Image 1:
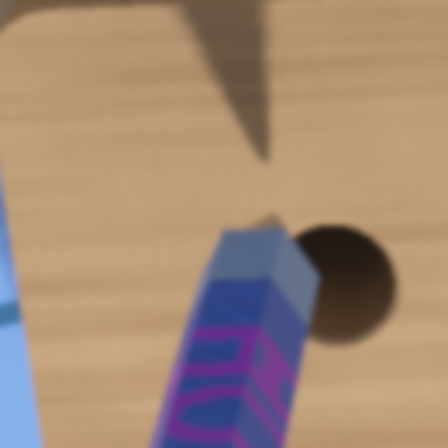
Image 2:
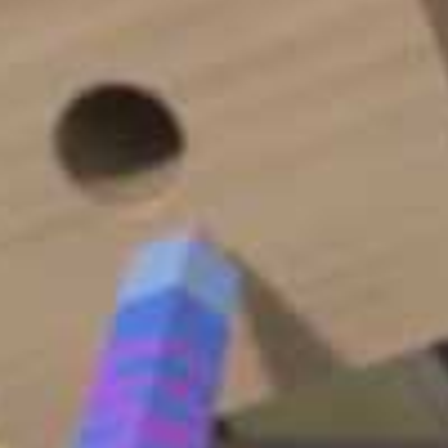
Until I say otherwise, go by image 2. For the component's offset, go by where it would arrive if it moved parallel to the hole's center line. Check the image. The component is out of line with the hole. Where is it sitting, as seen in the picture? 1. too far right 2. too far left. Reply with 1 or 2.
1
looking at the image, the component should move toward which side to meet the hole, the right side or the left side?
the left side
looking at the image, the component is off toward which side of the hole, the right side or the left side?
the right side
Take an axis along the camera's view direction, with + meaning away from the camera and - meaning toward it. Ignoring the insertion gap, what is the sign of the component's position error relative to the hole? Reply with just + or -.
+
